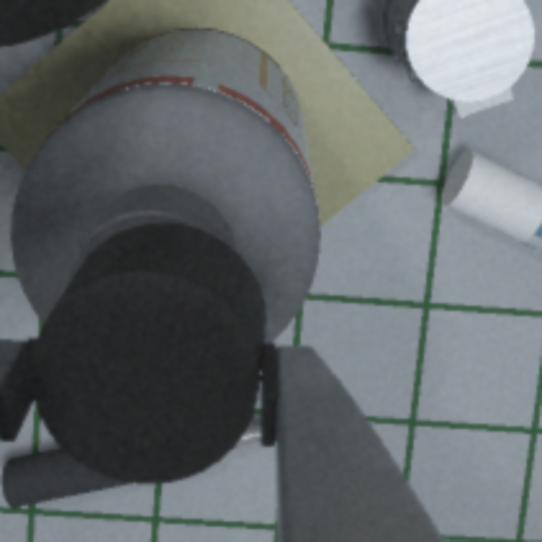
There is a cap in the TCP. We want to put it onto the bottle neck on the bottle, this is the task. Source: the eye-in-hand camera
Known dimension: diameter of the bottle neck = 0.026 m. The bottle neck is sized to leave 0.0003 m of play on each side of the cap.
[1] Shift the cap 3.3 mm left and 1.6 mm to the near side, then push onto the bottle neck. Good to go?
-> Not yet. Swing the cap's back end 3° right, pivoting on its leading end. Then make that move, and guide it straight on.

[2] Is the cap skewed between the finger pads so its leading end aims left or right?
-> right
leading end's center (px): (166, 317)
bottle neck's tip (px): (150, 292)
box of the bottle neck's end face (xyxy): [69, 215, 231, 368]
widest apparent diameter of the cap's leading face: 201 px
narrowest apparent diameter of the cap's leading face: 186 px
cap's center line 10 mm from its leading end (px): (155, 349)
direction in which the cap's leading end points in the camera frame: [0.02, -0.17, 0.98]
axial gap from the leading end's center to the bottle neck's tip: 3.9 mm
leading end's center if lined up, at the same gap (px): (147, 302)
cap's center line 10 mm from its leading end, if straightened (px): (159, 347)
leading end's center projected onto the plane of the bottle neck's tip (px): (169, 307)
